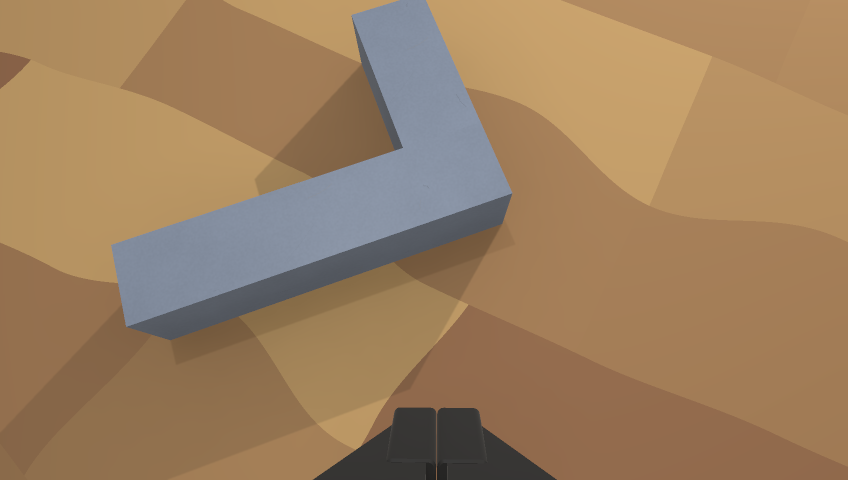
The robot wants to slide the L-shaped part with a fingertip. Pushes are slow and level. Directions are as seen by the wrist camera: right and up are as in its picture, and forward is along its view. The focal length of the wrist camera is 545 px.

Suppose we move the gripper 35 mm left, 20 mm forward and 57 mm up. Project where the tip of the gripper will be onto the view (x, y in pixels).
[314, 209]

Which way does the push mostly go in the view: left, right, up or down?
up

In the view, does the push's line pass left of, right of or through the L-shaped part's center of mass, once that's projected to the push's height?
Left of it

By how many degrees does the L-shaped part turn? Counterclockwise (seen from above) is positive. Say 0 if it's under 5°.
-20

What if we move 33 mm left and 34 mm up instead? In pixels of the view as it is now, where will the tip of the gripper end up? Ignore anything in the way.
[306, 294]

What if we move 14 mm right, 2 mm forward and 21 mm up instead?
[490, 343]
